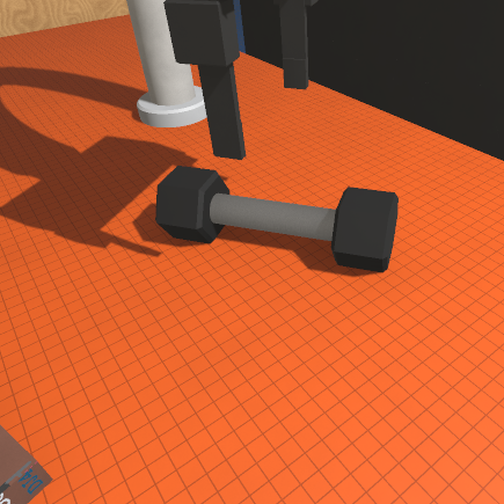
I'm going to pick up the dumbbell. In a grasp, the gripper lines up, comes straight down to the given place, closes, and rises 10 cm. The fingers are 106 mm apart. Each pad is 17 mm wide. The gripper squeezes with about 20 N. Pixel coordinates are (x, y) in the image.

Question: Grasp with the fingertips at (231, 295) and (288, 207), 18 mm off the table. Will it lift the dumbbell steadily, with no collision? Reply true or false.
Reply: true
